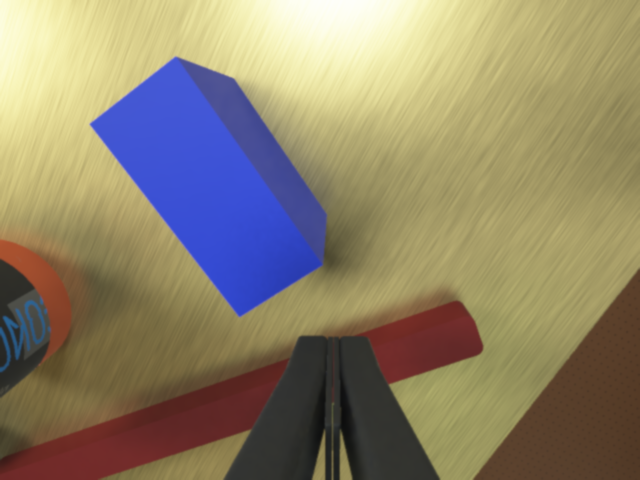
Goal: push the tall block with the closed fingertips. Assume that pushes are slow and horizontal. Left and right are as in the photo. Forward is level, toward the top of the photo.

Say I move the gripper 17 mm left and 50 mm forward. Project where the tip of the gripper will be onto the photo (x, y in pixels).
[278, 213]

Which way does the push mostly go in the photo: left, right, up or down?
up

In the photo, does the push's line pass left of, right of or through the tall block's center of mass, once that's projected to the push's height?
Right of it

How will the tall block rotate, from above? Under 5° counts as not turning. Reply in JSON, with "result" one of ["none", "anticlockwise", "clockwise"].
{"result": "anticlockwise"}

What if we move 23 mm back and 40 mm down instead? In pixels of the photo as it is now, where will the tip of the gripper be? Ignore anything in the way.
[333, 361]

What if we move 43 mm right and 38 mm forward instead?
[478, 252]

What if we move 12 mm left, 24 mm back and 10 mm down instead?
[300, 408]

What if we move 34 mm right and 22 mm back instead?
[435, 425]
